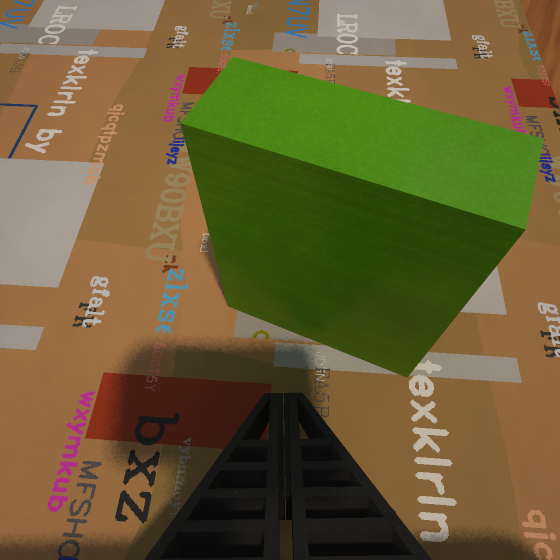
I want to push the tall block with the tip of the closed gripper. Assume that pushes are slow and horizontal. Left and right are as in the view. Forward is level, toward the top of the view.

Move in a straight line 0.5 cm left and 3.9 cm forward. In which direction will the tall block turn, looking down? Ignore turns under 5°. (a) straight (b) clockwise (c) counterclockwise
b

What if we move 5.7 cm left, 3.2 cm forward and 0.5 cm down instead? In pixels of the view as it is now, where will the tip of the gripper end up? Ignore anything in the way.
(108, 310)
